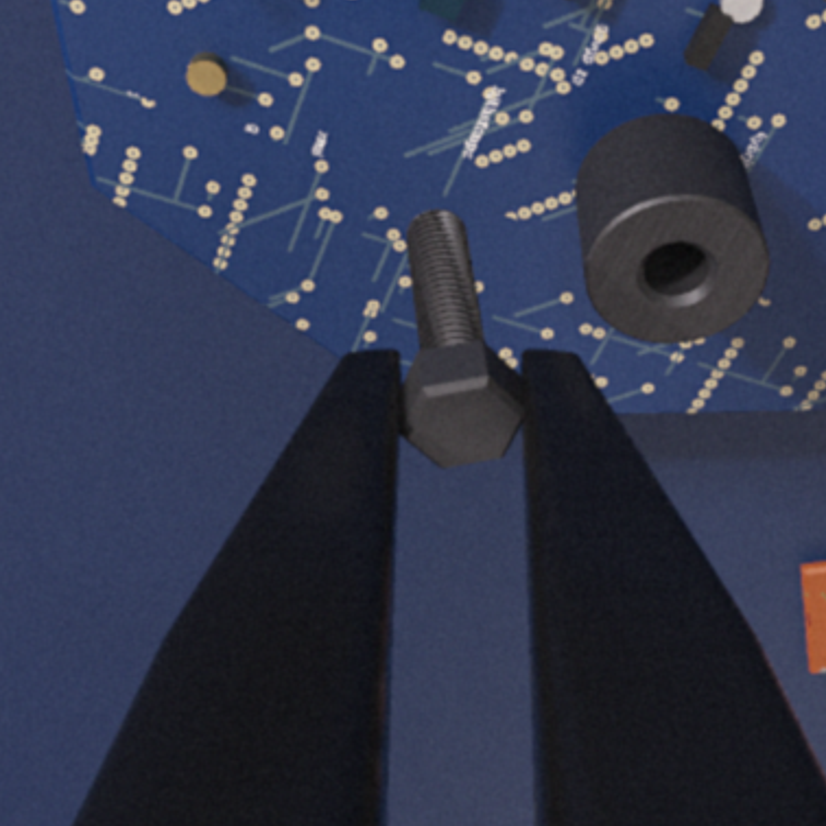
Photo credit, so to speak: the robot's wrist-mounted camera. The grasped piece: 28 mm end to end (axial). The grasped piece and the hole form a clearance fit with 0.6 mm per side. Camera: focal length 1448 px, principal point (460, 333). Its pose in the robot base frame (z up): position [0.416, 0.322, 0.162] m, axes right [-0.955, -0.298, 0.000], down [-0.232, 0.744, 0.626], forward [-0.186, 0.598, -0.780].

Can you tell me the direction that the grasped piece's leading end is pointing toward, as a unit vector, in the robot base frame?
[0.09, 0.03, -1.00]
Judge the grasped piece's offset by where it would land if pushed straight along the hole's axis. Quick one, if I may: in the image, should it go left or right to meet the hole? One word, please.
right
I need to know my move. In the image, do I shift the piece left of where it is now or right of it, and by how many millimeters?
Right of it, 24 mm
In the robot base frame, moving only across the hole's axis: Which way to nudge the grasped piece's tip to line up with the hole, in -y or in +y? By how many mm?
+y, 4 mm
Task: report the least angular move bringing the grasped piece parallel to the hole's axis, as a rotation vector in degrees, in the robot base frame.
[-1, 5, 0]
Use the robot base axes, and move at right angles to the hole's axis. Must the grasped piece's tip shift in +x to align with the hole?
No
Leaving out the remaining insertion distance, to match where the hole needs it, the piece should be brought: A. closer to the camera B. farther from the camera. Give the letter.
B
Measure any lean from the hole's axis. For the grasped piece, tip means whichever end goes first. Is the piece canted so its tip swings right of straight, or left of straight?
Left
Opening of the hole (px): (677, 274)
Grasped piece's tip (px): (435, 232)
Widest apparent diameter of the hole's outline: 67 px
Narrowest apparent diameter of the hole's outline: 52 px
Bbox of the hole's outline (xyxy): [644, 247, 710, 300]
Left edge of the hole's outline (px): (644, 277)
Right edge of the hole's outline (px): (710, 271)
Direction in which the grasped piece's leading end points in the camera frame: [-0.10, -0.63, 0.77]
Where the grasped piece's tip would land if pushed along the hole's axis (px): (437, 179)
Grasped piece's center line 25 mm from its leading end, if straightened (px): (431, 403)
